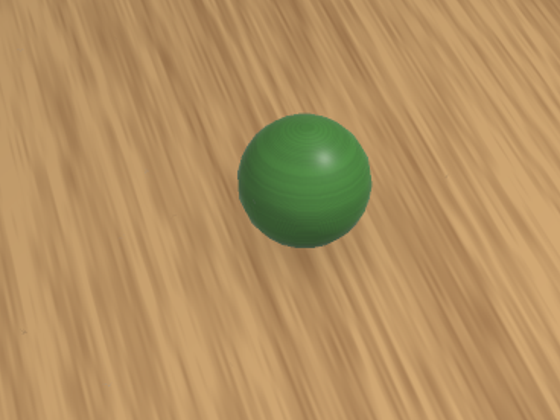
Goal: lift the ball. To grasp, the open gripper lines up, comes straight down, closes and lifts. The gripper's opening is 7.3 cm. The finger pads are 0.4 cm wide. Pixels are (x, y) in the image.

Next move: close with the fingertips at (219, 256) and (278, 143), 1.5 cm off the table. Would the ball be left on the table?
Yes.
